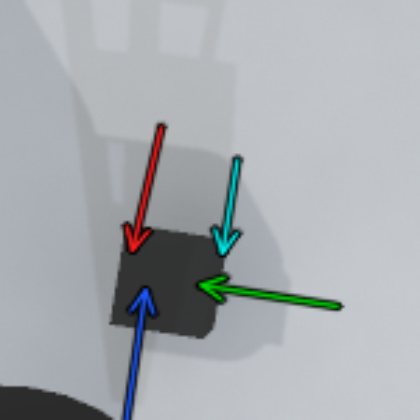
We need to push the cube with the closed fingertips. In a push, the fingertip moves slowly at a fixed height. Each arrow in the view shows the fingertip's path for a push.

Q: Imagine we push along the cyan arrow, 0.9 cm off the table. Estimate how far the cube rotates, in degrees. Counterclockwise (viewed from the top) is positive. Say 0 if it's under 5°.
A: -15
